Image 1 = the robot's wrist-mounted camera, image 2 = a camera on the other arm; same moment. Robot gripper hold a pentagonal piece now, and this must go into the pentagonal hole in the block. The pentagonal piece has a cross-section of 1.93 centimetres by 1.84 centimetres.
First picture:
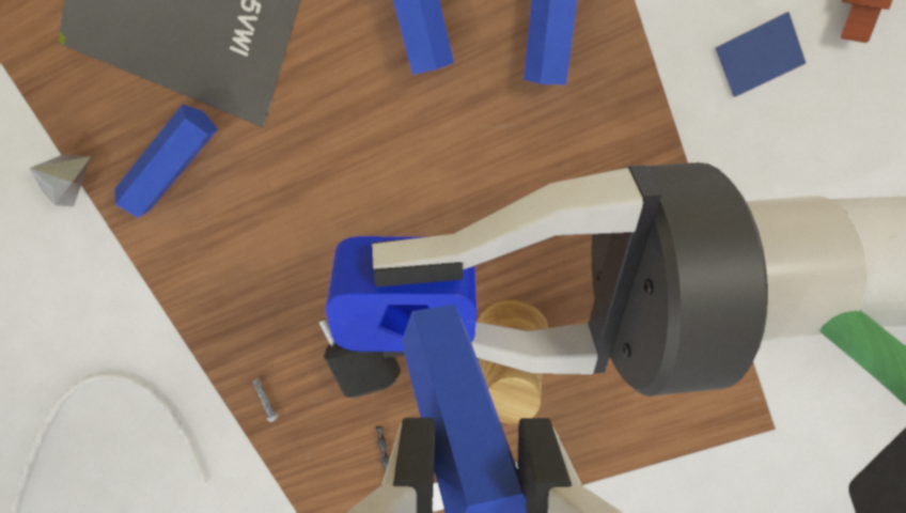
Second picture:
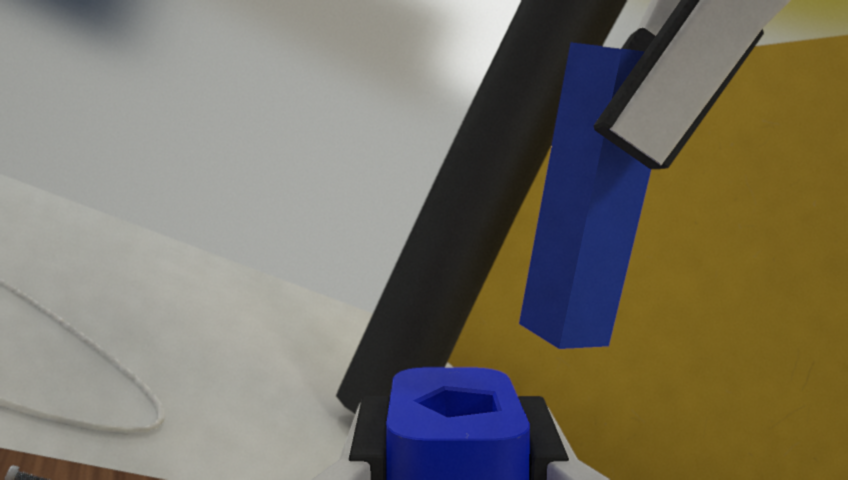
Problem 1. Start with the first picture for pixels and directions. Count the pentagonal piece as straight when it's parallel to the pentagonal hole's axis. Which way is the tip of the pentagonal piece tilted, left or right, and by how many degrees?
Left, 13.4 degrees
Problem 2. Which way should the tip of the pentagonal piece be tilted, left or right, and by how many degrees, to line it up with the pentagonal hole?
Right, 13.4 degrees
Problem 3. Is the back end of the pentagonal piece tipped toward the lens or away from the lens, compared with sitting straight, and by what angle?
Toward the lens, 7.5°
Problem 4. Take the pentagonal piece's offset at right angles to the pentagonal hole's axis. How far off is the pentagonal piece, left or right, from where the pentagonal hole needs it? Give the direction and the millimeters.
8 mm right
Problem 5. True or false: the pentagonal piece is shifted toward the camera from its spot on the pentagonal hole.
True
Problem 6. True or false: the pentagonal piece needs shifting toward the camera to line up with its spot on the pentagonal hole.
False
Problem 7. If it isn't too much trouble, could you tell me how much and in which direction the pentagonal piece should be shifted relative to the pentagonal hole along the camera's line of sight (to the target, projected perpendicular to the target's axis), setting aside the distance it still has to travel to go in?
23 mm away from the camera
